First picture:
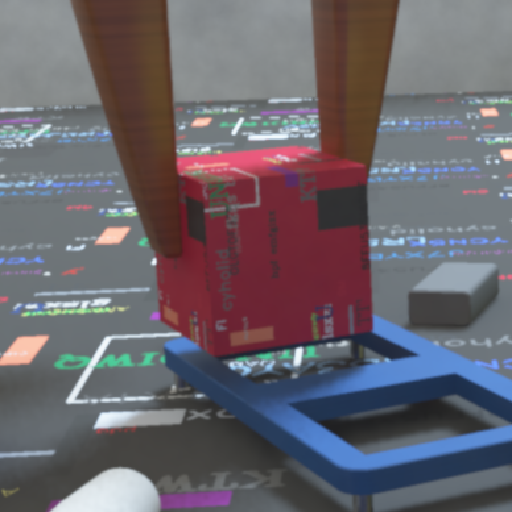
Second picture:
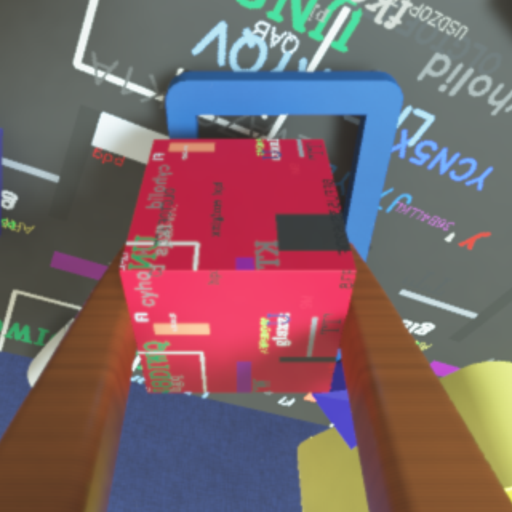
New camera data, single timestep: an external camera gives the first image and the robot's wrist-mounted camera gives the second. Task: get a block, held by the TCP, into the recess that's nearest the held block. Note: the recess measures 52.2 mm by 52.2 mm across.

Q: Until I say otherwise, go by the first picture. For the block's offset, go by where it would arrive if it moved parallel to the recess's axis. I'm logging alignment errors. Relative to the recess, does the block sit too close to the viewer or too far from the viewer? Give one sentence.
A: It sits too close to the viewer.
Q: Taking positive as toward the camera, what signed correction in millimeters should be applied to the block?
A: -5 mm
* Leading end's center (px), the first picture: (265, 326)
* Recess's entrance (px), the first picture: (306, 350)
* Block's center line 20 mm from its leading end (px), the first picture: (261, 261)
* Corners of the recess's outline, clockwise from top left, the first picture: (195, 344), (349, 320), (420, 355), (256, 384)
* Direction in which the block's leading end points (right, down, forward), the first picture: [0.02, 0.98, 0.21]
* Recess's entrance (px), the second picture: (277, 182)
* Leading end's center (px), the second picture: (238, 202)
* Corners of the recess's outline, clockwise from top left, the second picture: (195, 114), (367, 114), (344, 237), (203, 237)
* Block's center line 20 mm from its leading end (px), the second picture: (238, 248)
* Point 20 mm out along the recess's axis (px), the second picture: (281, 223)
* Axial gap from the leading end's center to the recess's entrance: 10 mm
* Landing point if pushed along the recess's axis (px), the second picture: (238, 183)
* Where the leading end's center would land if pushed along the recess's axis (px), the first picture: (266, 357)
